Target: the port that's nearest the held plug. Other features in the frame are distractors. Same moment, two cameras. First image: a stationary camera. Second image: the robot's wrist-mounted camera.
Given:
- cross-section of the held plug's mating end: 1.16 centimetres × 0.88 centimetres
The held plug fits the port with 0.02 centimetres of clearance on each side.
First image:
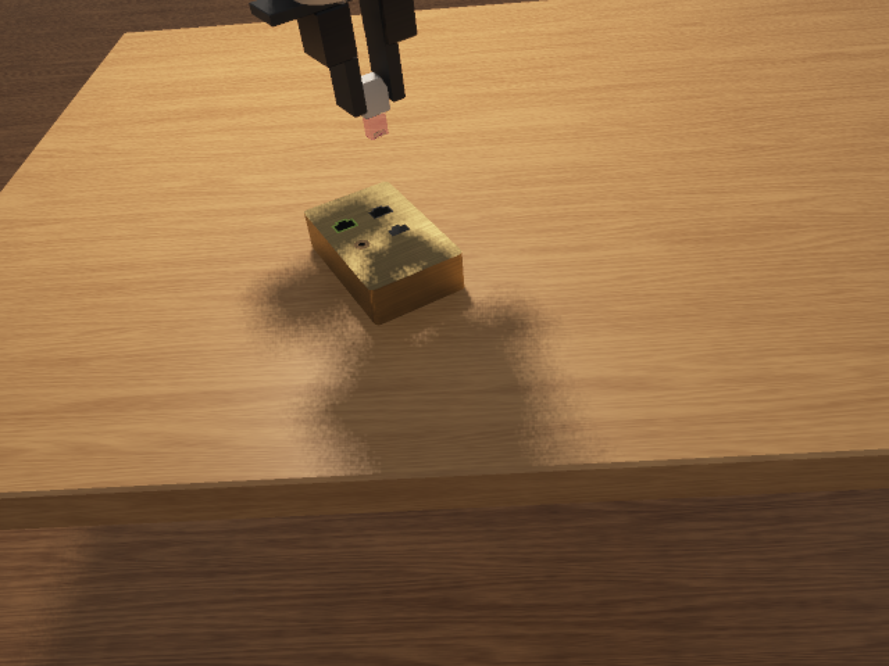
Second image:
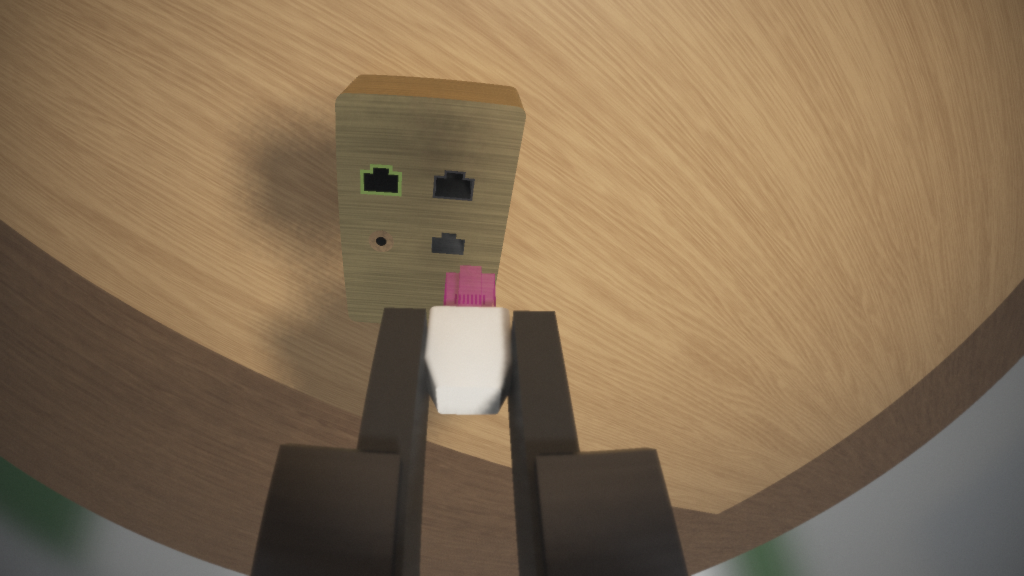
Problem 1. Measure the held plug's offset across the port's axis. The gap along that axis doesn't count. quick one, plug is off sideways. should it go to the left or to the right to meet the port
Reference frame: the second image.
to the left

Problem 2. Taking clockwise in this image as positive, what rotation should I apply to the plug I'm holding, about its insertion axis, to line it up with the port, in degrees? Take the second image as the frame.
+5°
